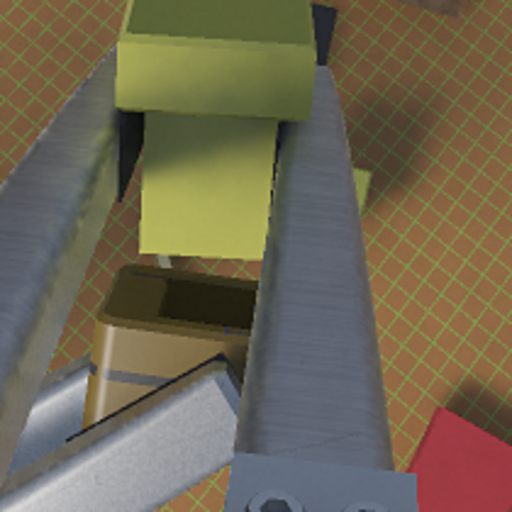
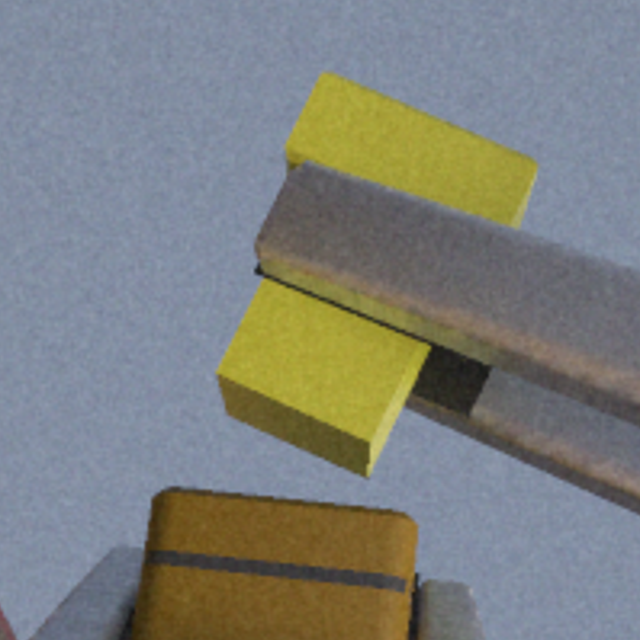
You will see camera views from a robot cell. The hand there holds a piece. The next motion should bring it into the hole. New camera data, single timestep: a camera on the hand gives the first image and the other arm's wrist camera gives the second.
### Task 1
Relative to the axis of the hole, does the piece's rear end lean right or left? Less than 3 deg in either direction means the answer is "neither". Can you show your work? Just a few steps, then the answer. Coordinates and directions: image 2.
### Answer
Leading end at (295, 428)
30 mm back along its center line: (396, 221)
If it were straight, that would be at (323, 209)
The difference has a component of 73.1 px right
At about 7.83 px/mm, that's 73.1 / 7.83 = 9.3 mm
Its rear end leans asin(9.3 / 30) = 18° that way, so its leading end points left
Answer: right
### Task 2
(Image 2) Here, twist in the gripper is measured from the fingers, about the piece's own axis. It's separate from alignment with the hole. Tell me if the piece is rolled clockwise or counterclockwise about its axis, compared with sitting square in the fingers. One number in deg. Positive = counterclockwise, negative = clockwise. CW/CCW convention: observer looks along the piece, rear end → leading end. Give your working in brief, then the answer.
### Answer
Across its leading end, its midline runs from (221, 395) to (369, 462)
Square in the fingers, that would run from (222, 397) to (368, 460)
So it's rolled about 6° counterclockwise
Answer: 6
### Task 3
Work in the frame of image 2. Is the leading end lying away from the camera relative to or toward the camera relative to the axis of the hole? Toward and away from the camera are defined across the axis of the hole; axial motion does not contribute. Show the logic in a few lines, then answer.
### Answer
Image 2: leading end at (295, 428), hole at (292, 539)
Image 1: leading end at (206, 221), hole at (228, 302)
Let g be the gap along the axis, d the offset away from image 2's camera, and s the offset to the right in image 2
s ≈ -1.4 mm
In image 2 it looks 13.8 mm out along the axis: 0.97 g - 0.24 d = 13.8
In image 1 it looks -5.6 mm across the axis (right is positive): 1.0 d + 0.1 s = -5.6
Solving: g = 12.9 mm, d = -5.5 mm
Answer: toward
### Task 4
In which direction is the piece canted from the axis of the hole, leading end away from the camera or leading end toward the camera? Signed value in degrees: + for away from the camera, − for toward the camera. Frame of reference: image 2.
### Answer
5
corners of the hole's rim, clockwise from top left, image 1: (168, 274), (293, 291), (295, 334), (156, 315)
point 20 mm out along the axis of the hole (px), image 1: (245, 185)
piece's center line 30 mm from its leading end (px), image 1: (217, 57)
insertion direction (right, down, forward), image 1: [-0.14, 0.99, 0.08]
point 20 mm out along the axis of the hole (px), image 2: (311, 390)
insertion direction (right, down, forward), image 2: [-0.12, 0.96, -0.24]
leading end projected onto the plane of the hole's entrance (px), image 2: (282, 527)
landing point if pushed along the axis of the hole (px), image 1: (195, 296)
